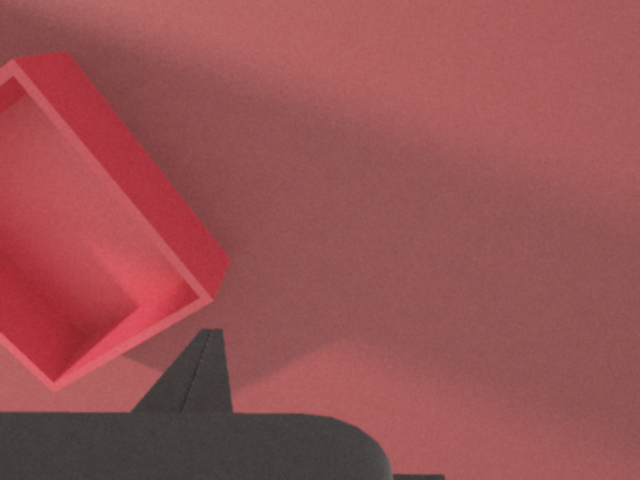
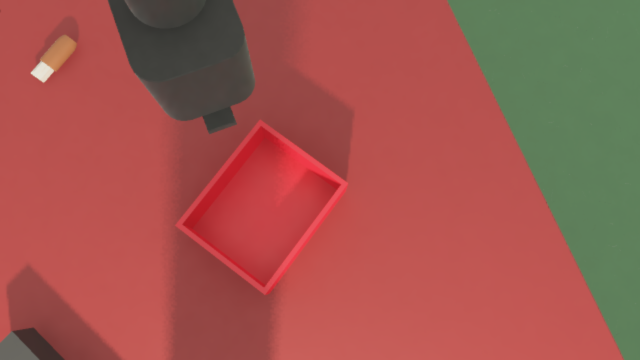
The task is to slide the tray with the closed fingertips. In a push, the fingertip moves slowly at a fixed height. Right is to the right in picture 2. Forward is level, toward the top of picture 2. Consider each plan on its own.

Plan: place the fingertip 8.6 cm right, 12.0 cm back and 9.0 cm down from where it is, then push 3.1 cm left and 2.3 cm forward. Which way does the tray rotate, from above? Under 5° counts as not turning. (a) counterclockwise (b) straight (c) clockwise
b

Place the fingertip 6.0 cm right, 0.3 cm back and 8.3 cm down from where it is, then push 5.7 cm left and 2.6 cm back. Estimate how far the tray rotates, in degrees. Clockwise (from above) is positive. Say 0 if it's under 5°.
-28

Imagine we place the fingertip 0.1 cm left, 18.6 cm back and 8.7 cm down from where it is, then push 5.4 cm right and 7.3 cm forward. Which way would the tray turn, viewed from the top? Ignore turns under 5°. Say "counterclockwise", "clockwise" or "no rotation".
counterclockwise

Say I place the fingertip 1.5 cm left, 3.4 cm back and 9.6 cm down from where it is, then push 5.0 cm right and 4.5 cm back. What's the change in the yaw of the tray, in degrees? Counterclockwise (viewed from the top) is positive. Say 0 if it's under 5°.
0

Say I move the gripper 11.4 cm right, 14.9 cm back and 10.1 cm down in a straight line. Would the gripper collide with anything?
Yes.

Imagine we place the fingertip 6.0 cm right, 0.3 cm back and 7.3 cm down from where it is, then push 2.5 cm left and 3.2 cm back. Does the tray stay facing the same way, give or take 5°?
No.
